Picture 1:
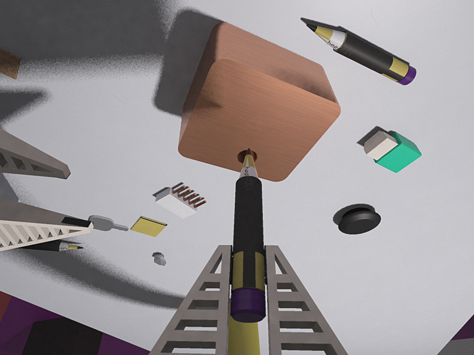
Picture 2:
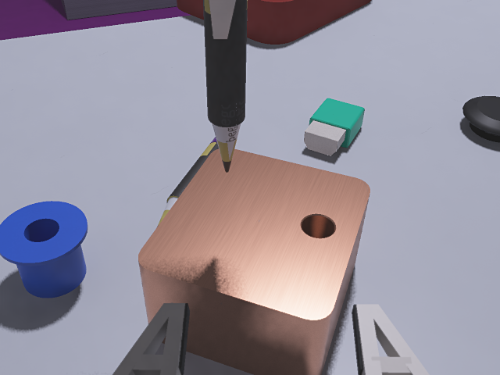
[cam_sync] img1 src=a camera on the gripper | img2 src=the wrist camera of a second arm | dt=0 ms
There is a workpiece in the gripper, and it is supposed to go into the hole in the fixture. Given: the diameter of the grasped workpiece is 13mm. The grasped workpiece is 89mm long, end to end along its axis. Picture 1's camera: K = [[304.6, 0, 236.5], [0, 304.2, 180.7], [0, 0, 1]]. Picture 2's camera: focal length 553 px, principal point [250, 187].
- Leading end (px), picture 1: [248, 148]
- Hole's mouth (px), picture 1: [247, 157]
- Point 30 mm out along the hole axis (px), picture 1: [249, 190]
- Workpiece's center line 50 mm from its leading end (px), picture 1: [248, 226]
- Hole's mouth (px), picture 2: [318, 225]
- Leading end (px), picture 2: [227, 171]
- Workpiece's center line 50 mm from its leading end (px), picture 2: [225, 53]
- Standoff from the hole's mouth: 32 mm
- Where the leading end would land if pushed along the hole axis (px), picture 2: [227, 231]
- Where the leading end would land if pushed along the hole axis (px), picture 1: [245, 113]
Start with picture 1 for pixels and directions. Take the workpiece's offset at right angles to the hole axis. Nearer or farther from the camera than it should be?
nearer
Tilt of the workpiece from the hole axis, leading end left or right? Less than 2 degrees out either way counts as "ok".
Right
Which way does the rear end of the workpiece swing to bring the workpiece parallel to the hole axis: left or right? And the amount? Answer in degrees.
Right, 4 degrees
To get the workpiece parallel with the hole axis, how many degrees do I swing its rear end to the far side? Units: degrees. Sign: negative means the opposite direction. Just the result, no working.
1
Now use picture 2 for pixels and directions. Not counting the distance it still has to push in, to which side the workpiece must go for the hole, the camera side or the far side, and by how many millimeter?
To the far side, 8 mm.
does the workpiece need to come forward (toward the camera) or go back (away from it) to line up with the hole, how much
back, 8 mm
